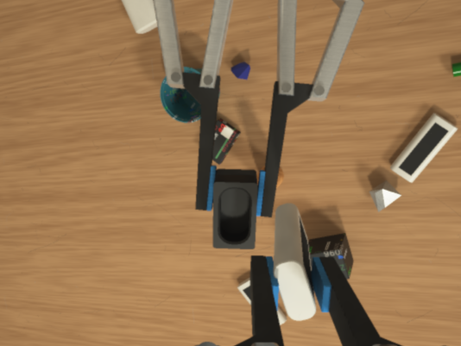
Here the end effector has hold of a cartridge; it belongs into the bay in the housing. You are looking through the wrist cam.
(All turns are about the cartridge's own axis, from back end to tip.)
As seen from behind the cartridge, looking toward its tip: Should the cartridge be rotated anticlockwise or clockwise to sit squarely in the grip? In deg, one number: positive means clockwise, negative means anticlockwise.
20
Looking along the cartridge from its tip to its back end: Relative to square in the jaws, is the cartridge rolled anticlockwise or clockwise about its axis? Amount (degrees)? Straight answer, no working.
clockwise, 20°
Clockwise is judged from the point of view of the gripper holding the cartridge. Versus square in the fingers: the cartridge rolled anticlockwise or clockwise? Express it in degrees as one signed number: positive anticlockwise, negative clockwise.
20
